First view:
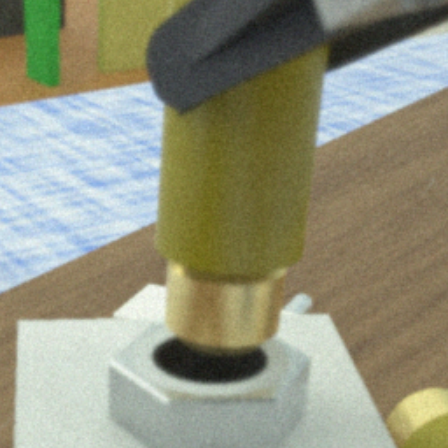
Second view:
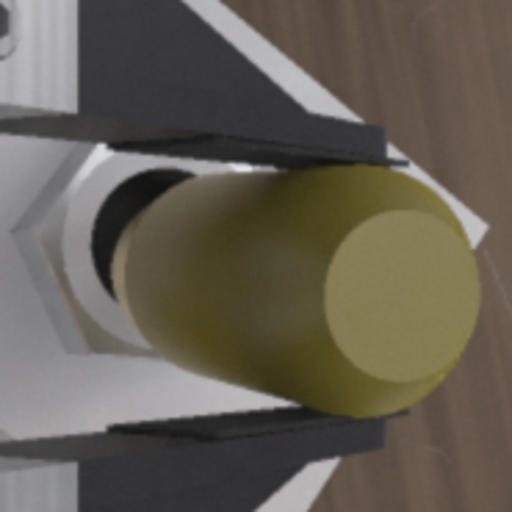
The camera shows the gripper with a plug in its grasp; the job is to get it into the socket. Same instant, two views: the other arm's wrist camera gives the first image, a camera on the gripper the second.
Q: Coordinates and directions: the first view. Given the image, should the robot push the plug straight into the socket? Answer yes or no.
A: No. Move the plug 1.3 mm left and 2.7 mm toward the camera. Then slide it straight in.
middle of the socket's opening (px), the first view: (209, 357)
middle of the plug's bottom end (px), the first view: (219, 338)
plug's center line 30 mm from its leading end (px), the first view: (238, 134)
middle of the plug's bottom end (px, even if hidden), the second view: (182, 271)
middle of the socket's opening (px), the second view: (168, 245)
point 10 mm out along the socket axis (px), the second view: (197, 242)
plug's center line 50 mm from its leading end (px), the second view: (377, 292)
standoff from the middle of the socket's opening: 1.9 mm
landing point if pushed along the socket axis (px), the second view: (176, 271)
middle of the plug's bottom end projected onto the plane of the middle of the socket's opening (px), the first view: (219, 349)
